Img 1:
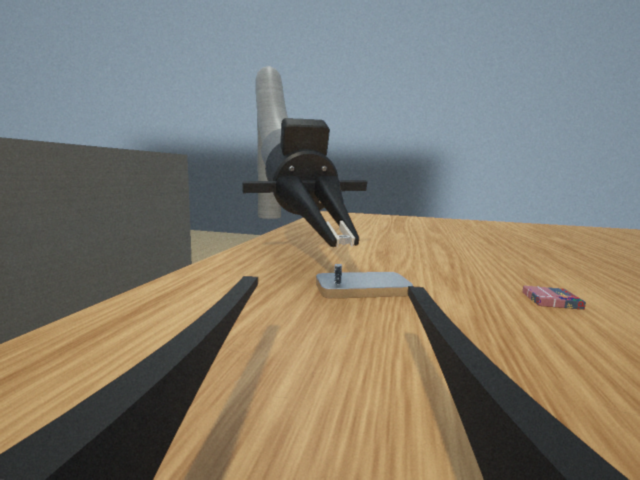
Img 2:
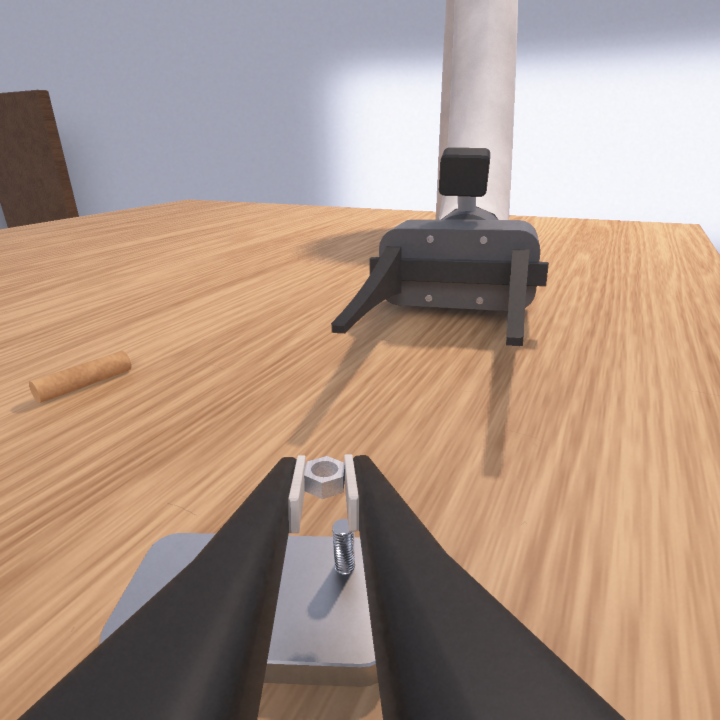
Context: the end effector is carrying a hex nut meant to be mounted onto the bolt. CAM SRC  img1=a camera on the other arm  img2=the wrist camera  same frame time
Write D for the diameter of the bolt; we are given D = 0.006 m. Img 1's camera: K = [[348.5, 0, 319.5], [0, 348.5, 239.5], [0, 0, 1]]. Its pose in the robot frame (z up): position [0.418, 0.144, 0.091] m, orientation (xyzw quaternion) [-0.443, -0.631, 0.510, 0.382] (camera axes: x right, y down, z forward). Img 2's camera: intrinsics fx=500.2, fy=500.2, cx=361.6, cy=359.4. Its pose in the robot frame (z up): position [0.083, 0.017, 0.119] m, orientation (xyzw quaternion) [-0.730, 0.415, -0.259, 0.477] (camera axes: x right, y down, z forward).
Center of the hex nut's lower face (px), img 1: (343, 242)
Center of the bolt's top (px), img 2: (343, 526)
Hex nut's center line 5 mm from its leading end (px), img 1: (343, 236)
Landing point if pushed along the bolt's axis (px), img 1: (342, 263)
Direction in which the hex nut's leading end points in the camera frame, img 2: [-0.01, 0.92, 0.40]
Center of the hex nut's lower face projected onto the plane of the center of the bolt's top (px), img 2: (328, 535)
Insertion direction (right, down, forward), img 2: [0.02, 0.91, 0.41]
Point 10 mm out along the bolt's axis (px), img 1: (339, 251)
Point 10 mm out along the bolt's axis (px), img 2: (341, 496)
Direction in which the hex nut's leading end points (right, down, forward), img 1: [0.00, 0.98, 0.21]
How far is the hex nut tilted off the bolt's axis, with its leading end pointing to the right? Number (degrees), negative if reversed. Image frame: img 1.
1.5
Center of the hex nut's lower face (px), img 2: (325, 485)
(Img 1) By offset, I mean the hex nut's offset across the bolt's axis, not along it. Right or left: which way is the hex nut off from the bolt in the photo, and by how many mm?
Right, 2.8 mm
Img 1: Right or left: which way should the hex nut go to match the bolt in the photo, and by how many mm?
Left, 2.8 mm
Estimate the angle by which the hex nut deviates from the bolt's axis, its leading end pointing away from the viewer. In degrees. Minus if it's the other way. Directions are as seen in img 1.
1.3
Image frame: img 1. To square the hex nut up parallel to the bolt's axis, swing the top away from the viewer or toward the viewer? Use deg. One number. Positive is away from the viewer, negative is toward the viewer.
1.3
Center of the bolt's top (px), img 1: (338, 264)
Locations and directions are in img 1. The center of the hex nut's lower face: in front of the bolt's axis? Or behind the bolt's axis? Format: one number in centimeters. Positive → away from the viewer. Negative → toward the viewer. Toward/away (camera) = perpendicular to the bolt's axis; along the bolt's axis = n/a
0.43
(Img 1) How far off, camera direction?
4.3 mm too far from the camera.
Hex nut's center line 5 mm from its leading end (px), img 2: (324, 469)
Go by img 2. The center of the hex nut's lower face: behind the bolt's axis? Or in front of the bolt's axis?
In front
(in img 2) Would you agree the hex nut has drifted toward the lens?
Yes
